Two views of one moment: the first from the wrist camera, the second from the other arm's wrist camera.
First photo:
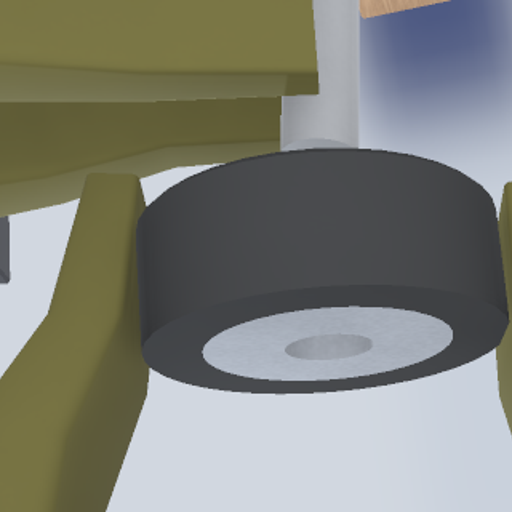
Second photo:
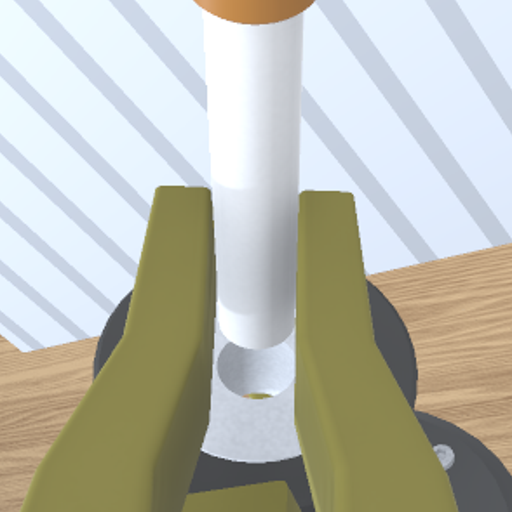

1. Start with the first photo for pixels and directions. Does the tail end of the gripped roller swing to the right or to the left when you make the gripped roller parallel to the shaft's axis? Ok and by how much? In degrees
Left, 5°
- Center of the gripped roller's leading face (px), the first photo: (319, 226)
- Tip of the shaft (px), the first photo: (319, 156)
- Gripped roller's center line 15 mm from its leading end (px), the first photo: (329, 341)
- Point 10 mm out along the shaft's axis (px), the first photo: (319, 230)
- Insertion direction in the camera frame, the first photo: [-0.02, -0.98, 0.21]
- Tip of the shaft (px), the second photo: (257, 320)
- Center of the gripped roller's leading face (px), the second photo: (256, 365)
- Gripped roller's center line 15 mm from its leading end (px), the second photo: (257, 421)
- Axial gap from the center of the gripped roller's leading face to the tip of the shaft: 9.5 mm
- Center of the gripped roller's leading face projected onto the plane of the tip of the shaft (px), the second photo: (256, 320)
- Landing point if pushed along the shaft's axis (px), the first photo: (319, 157)
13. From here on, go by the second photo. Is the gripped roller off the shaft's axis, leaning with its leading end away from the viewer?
No
